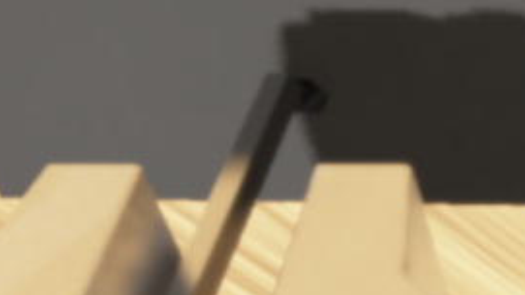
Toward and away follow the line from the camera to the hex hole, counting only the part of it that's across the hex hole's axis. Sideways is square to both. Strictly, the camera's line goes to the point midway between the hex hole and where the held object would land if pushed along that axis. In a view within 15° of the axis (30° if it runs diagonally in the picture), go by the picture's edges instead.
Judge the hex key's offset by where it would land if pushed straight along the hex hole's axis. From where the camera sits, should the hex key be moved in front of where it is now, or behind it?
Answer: behind

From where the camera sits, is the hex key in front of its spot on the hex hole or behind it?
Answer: in front

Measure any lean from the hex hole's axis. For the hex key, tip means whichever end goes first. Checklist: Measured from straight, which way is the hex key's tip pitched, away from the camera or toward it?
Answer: The tip is pitched 2° away from the camera.

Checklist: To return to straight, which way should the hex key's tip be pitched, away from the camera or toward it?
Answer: The tip should be pitched 2° toward the camera.

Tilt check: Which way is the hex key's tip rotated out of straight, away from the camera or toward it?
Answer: The tip is rotated 2° away from the camera.

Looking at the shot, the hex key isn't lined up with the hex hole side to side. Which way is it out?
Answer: Left

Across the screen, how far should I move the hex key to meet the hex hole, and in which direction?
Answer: 2.0 mm to the right
